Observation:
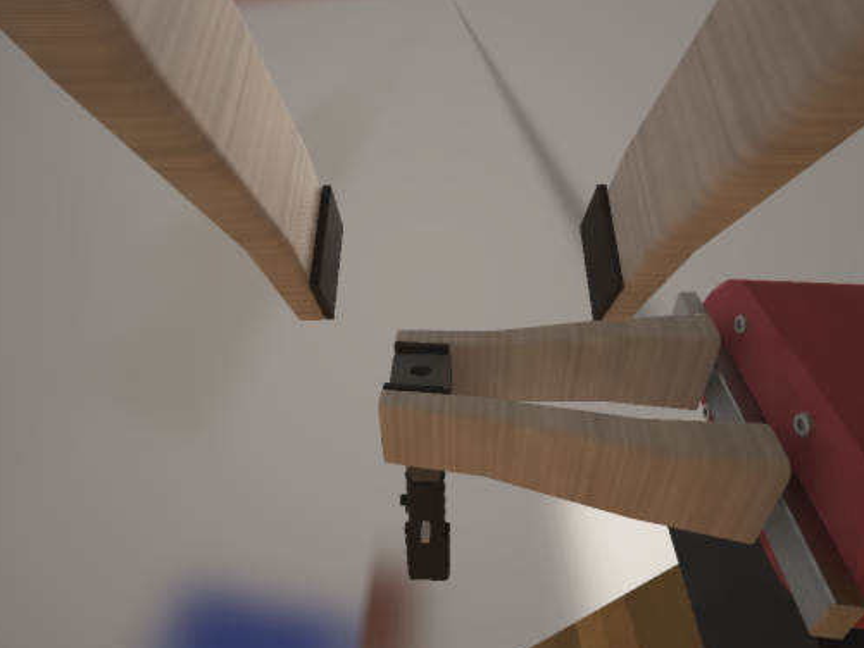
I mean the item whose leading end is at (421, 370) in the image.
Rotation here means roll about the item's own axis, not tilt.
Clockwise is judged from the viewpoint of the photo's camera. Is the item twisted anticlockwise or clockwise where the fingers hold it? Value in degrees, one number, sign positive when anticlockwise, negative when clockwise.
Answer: 5
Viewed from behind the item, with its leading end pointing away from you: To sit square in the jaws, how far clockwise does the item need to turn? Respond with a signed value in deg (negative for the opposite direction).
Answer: -5
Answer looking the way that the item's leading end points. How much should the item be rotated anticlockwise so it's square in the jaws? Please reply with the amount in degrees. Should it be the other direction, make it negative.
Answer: 5
